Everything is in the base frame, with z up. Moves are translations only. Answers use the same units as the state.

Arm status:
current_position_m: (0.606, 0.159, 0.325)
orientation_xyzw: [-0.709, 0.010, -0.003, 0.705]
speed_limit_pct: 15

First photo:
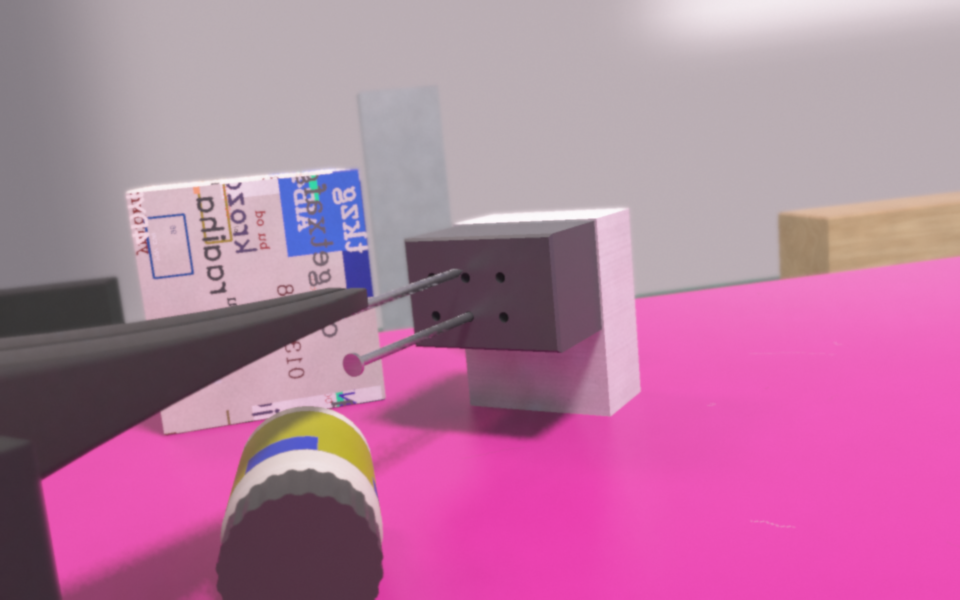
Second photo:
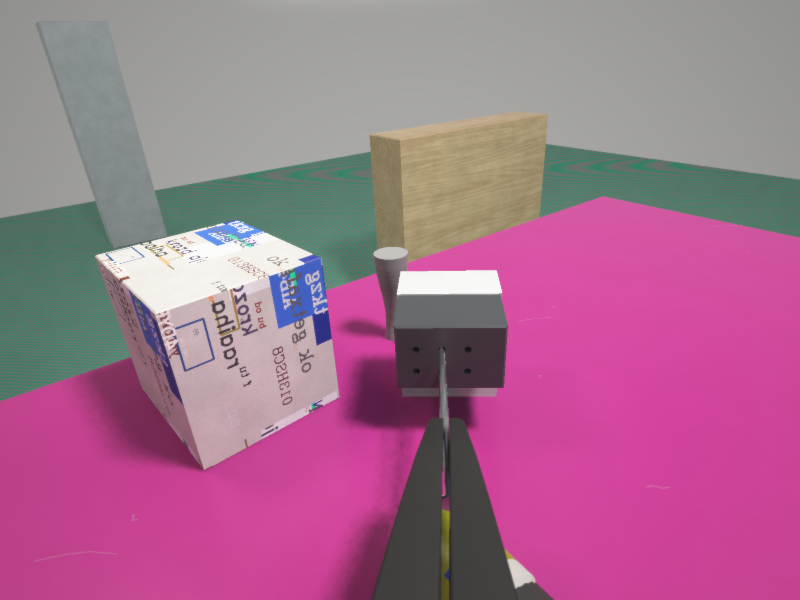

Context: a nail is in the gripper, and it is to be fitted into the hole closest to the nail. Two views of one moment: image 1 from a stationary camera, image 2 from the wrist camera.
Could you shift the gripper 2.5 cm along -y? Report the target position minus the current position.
(0.000, -0.025, 0.000)
